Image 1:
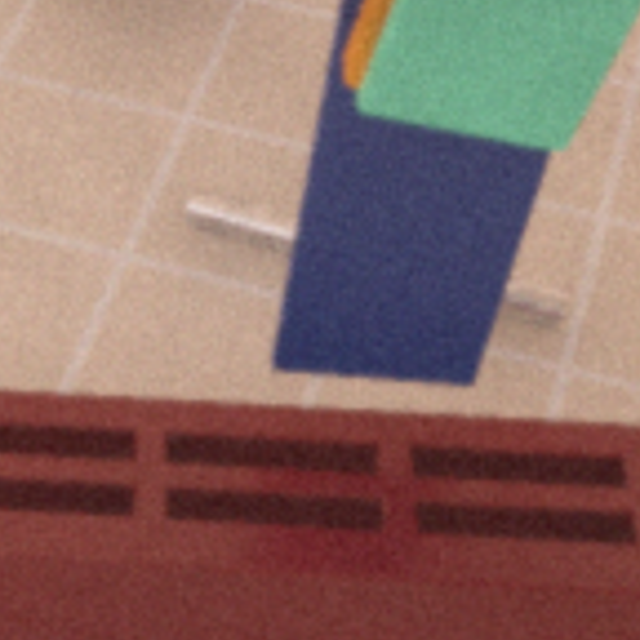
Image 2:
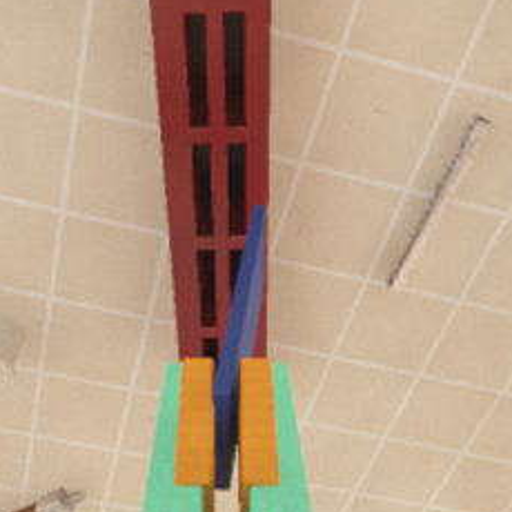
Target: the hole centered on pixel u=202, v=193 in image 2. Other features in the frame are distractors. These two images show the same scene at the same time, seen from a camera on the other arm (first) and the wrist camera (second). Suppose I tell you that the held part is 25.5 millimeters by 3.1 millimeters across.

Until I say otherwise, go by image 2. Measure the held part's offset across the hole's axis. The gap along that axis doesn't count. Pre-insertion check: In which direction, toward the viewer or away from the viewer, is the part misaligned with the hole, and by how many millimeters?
Away from the viewer, 11.3 mm

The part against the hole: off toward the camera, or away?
away

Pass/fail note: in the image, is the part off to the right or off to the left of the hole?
Off to the right

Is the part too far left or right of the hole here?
right

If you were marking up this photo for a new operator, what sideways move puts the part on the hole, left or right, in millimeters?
Left, 14.9 mm

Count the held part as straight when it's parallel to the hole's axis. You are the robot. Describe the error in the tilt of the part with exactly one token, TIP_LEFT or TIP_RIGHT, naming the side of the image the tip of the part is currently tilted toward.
TIP_RIGHT
